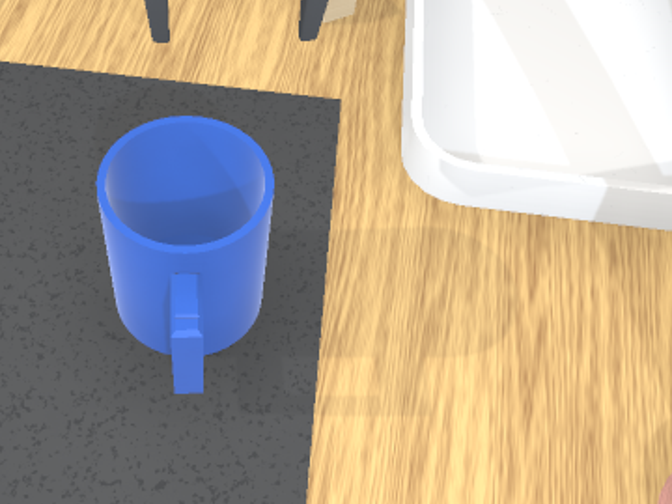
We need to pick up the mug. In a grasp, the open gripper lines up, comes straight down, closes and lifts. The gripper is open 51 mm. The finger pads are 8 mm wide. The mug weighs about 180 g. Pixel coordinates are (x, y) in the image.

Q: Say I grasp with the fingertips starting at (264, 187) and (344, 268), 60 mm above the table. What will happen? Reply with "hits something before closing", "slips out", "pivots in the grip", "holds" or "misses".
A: hits something before closing
